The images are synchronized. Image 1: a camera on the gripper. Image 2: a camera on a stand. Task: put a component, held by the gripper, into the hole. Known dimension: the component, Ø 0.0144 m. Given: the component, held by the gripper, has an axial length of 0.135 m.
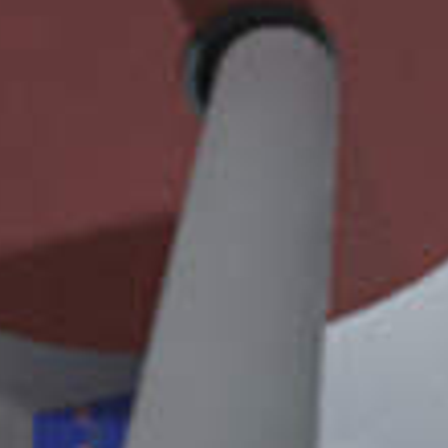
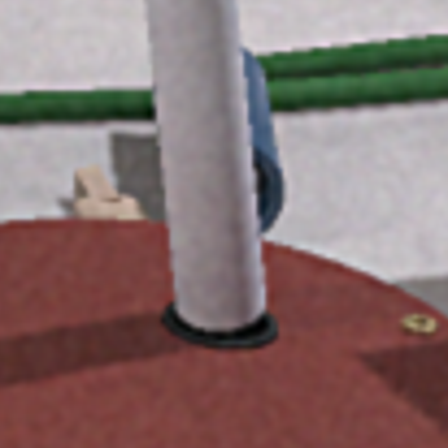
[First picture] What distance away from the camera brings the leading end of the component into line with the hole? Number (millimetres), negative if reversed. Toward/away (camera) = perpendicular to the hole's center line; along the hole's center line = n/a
-0.6
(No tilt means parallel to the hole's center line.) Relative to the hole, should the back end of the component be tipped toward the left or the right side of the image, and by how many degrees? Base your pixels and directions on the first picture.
Toward the right side, 6 degrees
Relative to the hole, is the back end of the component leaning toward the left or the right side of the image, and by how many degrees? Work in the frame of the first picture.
Toward the left side, 6 degrees
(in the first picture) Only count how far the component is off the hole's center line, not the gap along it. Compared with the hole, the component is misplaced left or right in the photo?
Right
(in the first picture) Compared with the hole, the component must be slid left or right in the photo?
Left
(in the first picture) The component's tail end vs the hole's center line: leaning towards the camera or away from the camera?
Towards
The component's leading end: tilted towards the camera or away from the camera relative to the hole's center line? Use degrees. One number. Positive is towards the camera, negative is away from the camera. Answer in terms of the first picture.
-14
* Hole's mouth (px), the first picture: (261, 76)
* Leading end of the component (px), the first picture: (277, 87)
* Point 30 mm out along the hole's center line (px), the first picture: (289, 214)
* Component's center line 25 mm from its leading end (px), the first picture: (267, 154)
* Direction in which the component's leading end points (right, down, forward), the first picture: [0.01, -0.44, 0.90]
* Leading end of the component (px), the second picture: (221, 304)
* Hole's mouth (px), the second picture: (220, 319)
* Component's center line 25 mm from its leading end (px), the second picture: (208, 178)
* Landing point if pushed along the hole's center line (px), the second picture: (219, 315)
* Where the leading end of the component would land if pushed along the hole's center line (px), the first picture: (275, 78)
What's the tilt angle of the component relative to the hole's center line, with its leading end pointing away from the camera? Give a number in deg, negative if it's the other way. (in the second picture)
12
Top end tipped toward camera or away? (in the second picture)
toward
